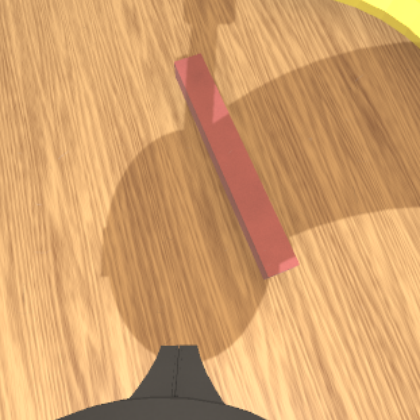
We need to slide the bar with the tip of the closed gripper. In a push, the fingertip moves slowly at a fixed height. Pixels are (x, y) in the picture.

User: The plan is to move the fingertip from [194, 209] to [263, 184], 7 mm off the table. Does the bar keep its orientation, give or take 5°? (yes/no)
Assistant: no
